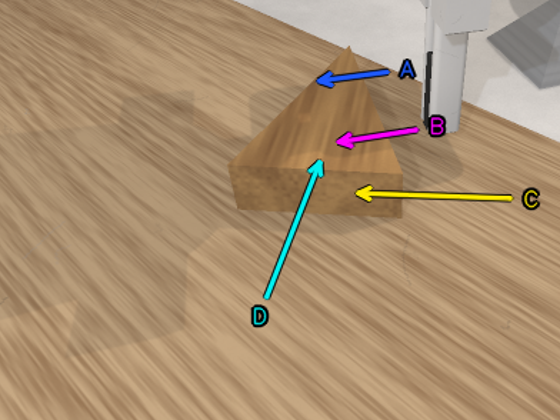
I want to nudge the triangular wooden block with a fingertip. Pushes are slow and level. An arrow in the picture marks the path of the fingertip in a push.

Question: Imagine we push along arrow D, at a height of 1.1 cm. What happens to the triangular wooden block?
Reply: It slides along with almost no turn.
